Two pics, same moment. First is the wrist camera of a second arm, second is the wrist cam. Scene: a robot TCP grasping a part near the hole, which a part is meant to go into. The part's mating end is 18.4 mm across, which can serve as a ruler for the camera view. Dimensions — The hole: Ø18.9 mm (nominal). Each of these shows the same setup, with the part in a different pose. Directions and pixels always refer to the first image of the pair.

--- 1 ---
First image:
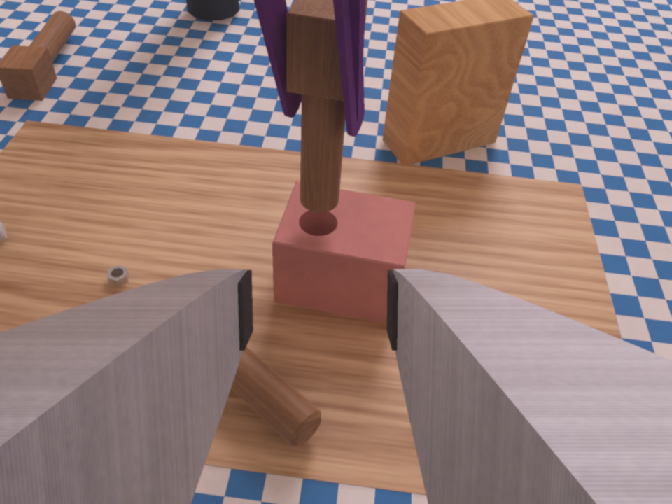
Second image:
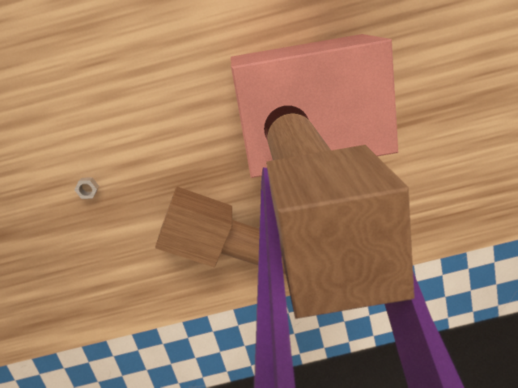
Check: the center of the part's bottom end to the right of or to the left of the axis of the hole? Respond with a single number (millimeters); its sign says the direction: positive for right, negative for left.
0.0
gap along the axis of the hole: 13.0 mm

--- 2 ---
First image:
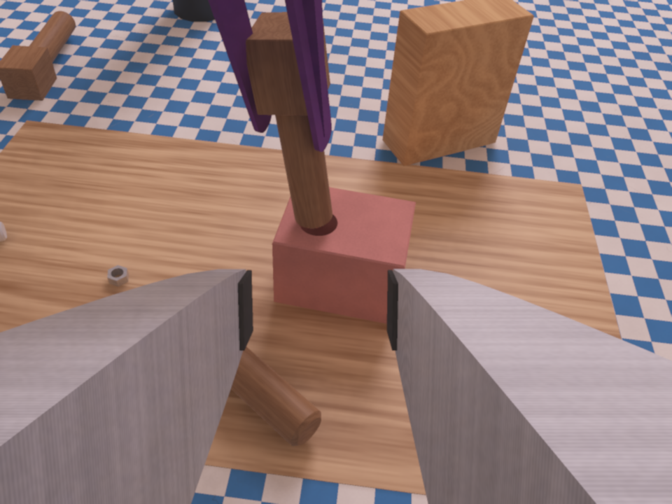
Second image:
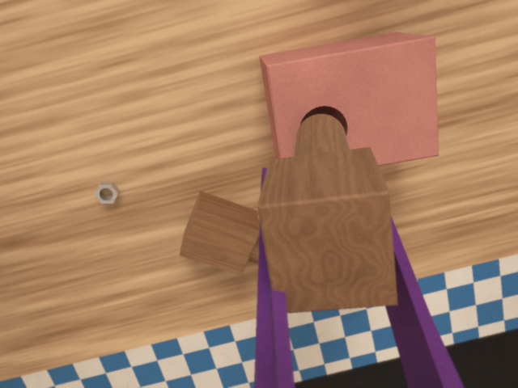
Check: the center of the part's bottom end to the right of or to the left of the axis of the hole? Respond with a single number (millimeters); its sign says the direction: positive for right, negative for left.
-2.1
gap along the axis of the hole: 3.4 mm

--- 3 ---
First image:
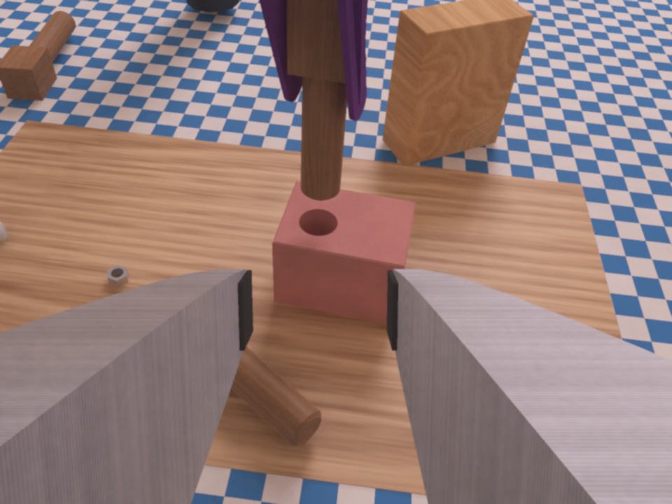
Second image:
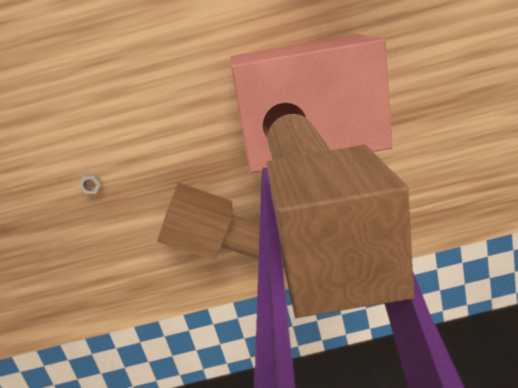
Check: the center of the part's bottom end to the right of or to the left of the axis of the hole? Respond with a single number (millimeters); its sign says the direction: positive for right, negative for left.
0.2
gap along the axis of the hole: 20.4 mm
